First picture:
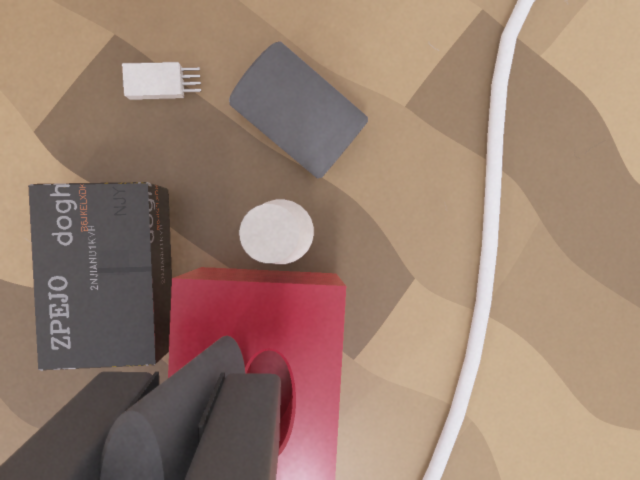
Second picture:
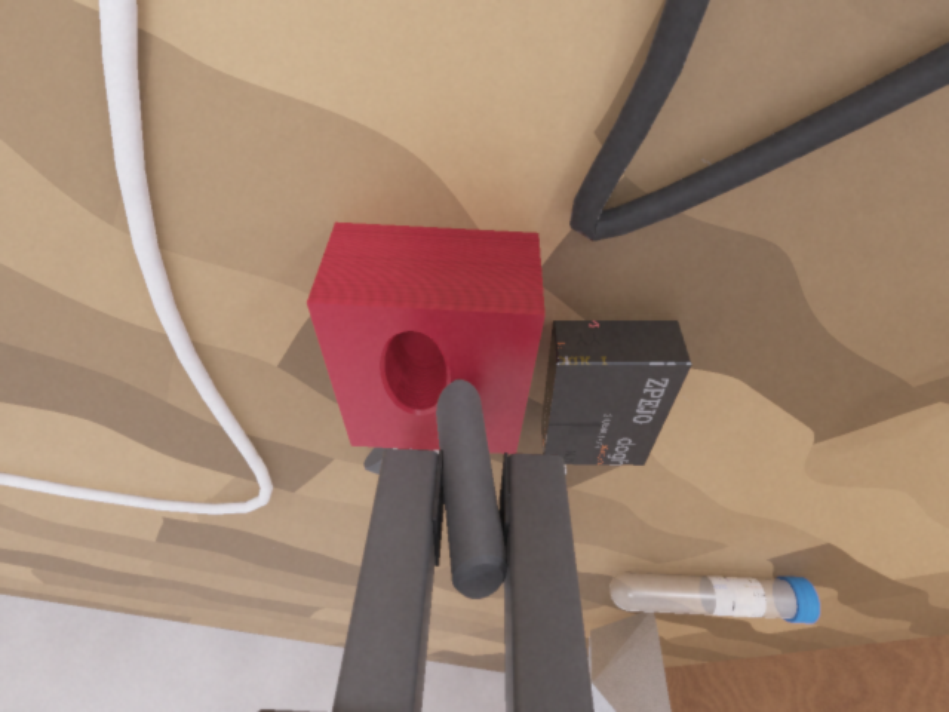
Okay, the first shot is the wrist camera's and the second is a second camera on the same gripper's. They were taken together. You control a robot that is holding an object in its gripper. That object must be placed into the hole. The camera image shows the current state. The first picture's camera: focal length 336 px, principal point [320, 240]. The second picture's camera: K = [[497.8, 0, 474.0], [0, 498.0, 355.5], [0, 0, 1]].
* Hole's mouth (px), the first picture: [266, 405]
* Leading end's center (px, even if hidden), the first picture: [227, 384]
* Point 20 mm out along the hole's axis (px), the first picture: [257, 449]
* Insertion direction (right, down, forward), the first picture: [-0.06, -0.03, 1.00]
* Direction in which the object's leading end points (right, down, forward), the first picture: [0.10, -0.02, 0.99]
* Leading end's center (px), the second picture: [458, 409]
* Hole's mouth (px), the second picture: [415, 377]
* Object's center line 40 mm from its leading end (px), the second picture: [479, 570]
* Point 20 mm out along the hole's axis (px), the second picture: [405, 448]
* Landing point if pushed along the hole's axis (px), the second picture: [459, 397]
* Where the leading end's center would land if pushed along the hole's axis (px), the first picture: [229, 378]
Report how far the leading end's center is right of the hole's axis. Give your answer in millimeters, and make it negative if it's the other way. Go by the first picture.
-12.7
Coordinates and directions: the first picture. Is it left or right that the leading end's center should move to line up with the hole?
Right
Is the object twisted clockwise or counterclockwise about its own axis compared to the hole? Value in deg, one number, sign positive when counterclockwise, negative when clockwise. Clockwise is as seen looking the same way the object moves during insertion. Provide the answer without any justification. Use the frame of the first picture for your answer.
+1
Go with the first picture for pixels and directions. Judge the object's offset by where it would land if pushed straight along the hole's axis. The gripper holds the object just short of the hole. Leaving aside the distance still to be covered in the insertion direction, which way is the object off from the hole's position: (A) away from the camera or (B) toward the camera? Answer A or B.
B
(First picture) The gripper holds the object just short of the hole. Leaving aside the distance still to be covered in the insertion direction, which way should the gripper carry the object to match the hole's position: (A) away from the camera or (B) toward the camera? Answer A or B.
A
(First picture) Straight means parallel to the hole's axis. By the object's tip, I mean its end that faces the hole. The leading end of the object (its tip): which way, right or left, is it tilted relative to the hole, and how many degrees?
Right, 9°
